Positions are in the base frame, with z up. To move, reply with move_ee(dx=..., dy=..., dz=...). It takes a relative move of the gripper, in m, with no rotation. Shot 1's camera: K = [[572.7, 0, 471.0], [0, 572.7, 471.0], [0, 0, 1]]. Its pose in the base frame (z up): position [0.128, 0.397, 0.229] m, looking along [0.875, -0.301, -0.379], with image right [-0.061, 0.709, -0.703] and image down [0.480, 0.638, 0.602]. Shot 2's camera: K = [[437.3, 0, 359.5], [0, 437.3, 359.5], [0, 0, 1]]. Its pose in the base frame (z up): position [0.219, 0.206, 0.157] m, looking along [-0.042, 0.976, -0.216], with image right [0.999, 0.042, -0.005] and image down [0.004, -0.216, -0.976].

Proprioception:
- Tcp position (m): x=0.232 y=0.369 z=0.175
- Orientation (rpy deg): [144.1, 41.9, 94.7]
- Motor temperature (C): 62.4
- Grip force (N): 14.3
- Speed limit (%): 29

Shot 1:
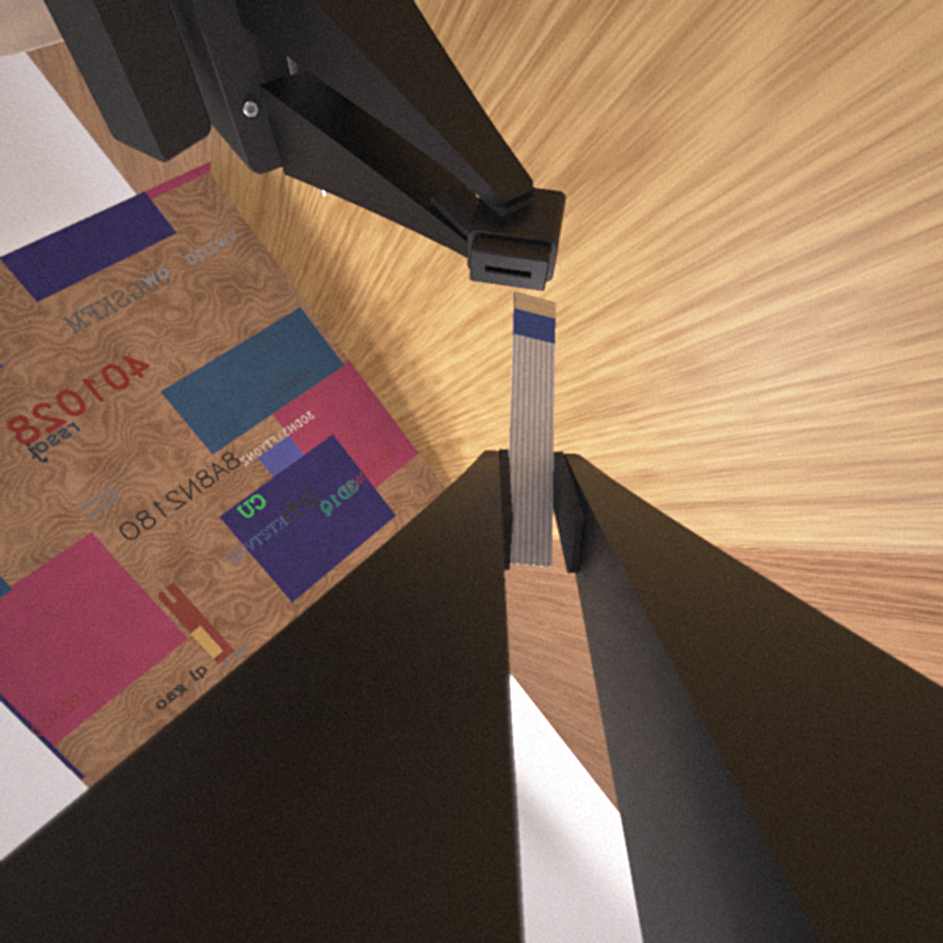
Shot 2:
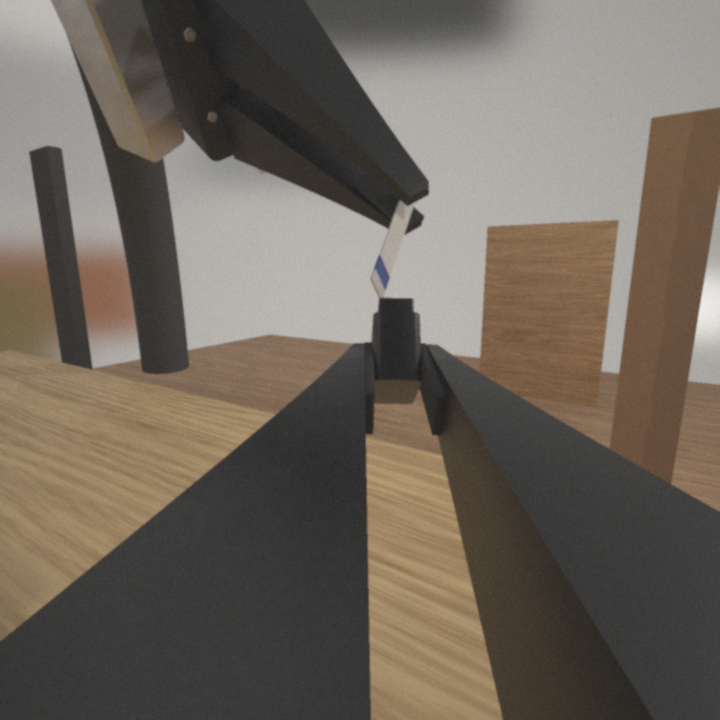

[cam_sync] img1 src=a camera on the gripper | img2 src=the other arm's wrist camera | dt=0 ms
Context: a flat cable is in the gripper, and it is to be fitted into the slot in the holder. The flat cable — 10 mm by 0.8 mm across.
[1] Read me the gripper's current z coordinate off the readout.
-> 0.175
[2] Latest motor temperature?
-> 62.4 C
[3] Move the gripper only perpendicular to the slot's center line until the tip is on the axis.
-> move_ee(dx=0.005, dy=-0.006, dz=0.004)
